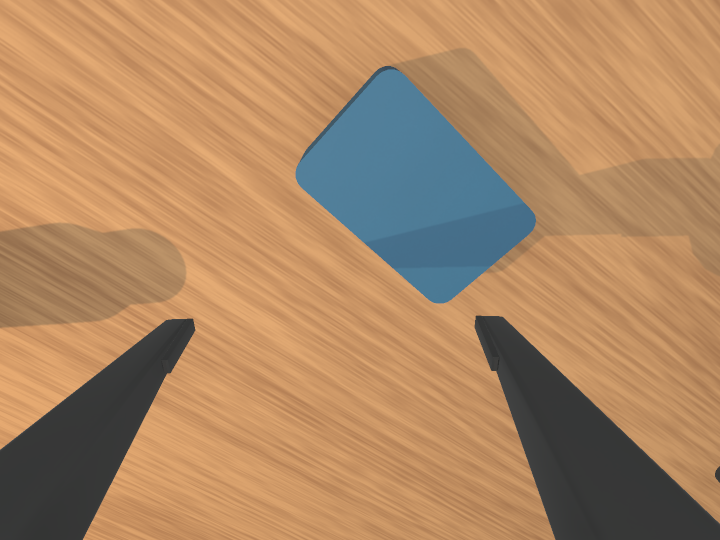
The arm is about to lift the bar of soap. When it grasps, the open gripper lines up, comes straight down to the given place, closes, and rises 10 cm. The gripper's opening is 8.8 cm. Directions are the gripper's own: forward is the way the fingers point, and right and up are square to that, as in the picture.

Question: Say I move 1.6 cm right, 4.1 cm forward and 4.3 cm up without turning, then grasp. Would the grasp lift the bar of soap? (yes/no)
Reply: no

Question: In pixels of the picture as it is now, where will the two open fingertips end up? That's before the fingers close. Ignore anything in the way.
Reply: (257, 157) and (507, 153)

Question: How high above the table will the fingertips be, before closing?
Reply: 1.6 cm
